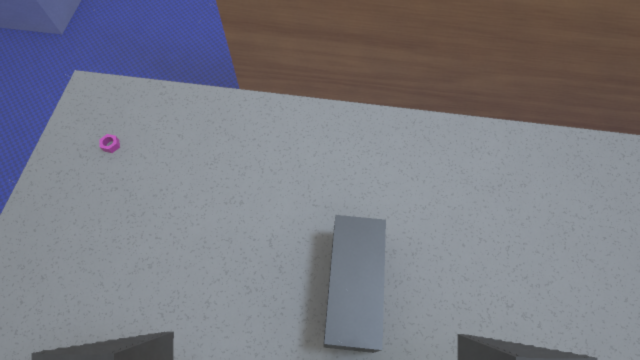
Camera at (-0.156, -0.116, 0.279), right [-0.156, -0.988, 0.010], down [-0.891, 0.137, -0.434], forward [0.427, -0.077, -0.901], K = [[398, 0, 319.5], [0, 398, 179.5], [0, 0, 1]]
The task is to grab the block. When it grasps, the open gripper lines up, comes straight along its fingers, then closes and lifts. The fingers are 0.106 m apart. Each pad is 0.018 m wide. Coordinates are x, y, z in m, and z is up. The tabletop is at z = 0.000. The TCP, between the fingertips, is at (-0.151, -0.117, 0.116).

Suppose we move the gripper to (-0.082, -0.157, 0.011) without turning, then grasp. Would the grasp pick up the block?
Yes

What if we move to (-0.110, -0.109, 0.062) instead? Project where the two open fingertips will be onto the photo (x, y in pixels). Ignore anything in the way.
(190, 280) and (388, 282)
